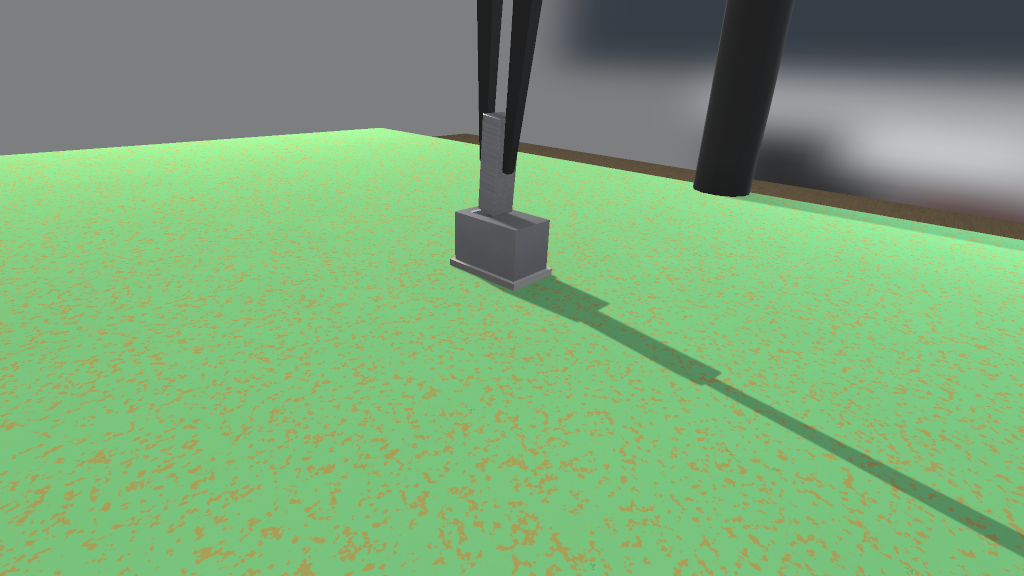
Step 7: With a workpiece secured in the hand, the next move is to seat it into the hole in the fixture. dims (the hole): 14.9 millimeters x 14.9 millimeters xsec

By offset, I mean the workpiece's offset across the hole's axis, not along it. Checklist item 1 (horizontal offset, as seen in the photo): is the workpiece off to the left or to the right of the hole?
Right
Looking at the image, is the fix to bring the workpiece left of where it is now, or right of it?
The fix is to bring it left.
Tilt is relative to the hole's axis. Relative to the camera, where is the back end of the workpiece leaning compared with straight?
Toward the camera
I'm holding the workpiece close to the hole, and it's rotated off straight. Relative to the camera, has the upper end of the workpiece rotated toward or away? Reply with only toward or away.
toward
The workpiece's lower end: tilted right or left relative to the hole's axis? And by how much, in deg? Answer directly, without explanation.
Left, 2°
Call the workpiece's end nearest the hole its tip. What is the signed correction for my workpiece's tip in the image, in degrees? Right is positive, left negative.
2°
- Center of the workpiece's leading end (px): [495, 209]
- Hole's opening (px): [488, 212]
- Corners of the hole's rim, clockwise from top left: [470, 211], [488, 207], [506, 212], [488, 217]
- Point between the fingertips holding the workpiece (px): [496, 168]
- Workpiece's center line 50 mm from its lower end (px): [501, 121]
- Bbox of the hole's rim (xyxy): [470, 207, 506, 217]
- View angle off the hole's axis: 74°
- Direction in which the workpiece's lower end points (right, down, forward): [-0.09, 0.85, 0.51]
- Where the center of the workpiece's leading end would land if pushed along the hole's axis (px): [495, 213]
